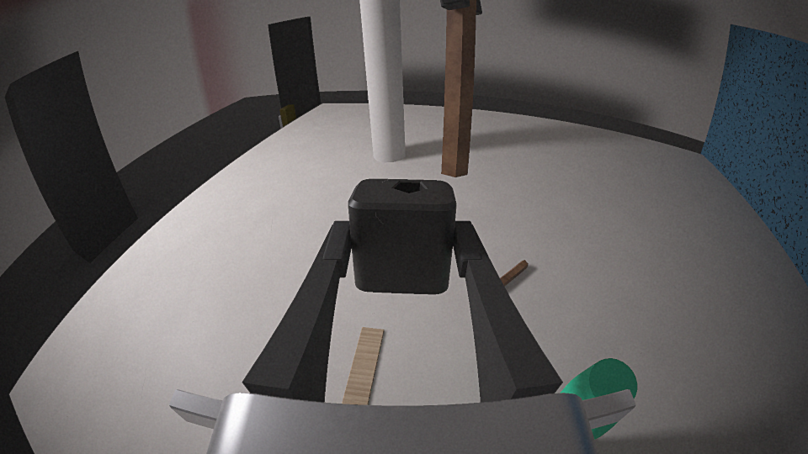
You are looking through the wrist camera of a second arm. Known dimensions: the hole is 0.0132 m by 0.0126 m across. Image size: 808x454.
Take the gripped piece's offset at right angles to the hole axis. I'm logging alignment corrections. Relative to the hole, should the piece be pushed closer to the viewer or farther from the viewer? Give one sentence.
It should be pushed closer to the viewer.

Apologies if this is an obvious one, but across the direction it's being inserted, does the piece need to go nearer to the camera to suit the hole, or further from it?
nearer

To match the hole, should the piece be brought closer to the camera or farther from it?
Closer

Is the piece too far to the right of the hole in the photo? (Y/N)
Y

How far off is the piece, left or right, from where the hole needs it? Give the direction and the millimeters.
18 mm right
